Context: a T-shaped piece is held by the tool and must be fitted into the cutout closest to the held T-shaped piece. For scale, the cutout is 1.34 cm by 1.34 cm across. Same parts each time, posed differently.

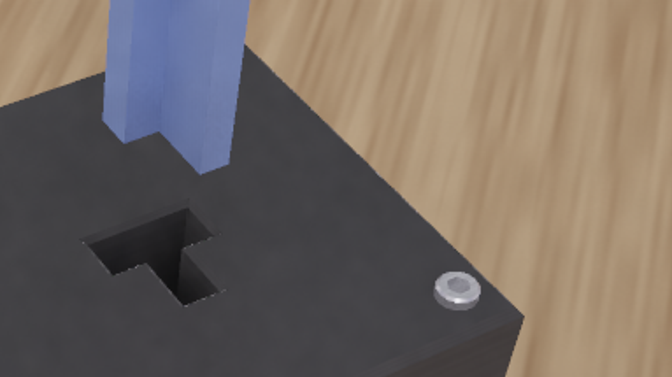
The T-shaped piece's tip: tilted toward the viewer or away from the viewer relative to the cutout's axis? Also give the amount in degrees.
0°

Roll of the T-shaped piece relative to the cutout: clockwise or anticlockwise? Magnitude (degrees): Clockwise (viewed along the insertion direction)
0°

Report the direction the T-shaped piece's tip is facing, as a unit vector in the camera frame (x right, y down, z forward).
[-0.01, 0.64, 0.77]

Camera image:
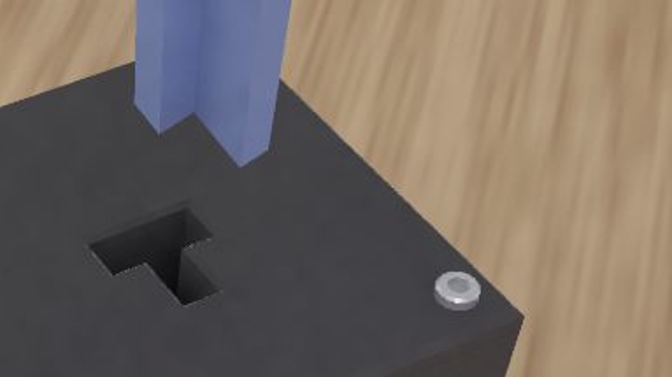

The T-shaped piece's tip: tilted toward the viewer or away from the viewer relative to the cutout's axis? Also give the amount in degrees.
away, 21°

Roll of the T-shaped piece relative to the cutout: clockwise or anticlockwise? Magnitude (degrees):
anticlockwise, 5°

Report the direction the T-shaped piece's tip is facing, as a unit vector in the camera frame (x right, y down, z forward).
[0.05, 0.32, 0.94]

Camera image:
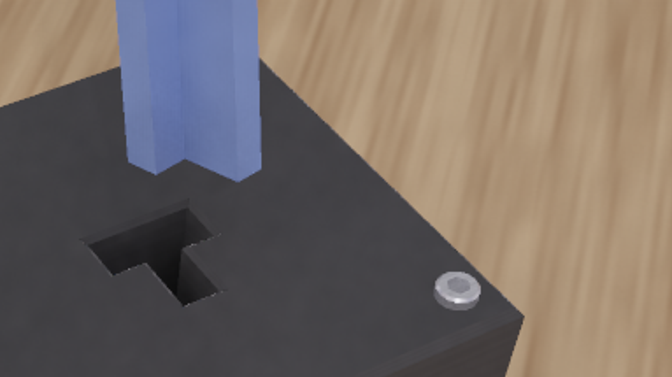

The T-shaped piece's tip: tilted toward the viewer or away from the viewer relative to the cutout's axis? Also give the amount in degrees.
toward, 10°

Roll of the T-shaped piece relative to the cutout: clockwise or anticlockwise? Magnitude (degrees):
anticlockwise, 12°

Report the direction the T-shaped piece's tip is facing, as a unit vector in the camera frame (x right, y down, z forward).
[0.11, 0.77, 0.63]
